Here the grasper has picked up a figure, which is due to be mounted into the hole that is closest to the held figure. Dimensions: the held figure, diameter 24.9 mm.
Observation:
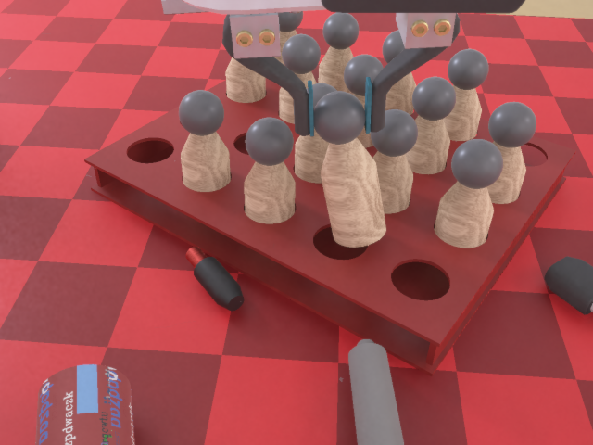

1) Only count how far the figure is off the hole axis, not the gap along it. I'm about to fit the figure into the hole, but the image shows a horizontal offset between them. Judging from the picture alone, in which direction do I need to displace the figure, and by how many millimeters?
Left, 8.6 mm.

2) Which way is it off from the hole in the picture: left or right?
Right

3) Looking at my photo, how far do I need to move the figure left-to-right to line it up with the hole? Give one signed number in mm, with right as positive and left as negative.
-8.6 mm

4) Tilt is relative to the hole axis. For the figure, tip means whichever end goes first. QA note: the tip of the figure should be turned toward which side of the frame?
Left

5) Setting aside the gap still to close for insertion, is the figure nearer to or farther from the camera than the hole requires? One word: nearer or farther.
farther

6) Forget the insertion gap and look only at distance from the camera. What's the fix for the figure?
Move it toward the camera.

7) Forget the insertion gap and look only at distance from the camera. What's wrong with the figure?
Too far from the camera.

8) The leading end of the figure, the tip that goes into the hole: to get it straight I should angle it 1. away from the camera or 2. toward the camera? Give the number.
1

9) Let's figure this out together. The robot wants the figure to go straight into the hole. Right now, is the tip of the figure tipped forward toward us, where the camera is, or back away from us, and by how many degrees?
Forward toward us, 8 degrees.
